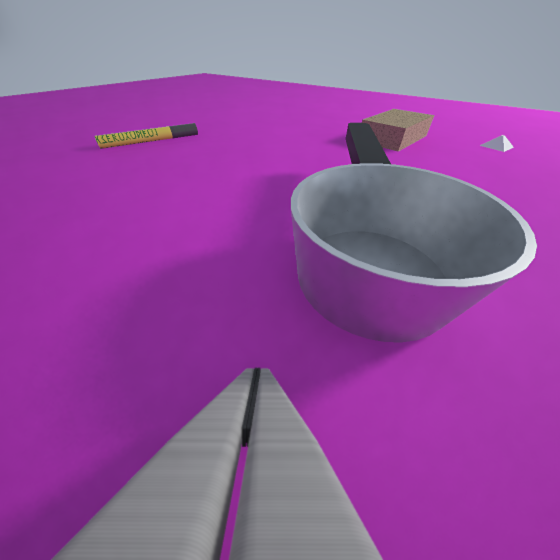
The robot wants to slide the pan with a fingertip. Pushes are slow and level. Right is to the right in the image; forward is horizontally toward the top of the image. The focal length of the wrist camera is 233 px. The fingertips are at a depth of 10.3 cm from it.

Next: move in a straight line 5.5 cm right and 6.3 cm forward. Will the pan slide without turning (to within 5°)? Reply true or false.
true

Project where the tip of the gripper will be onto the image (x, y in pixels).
[352, 273]
